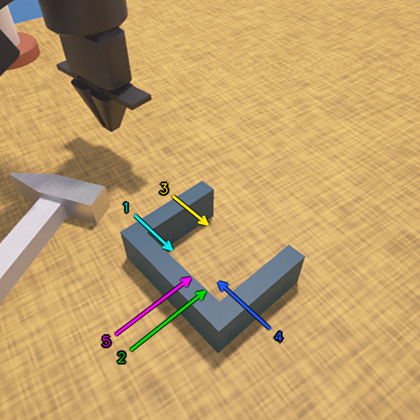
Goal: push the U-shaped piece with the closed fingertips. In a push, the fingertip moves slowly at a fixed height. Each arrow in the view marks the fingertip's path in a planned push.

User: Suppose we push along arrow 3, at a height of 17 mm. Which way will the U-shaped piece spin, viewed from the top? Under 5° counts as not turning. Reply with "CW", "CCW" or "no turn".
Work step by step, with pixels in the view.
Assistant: The push goes from (173, 196) to (207, 224).
In the view, it goes mostly right.
The center of mass is at (198, 265).
The push's line passes above the center of mass.
Pushing right, above the center of mass, turns it clockwise.
Answer: CW
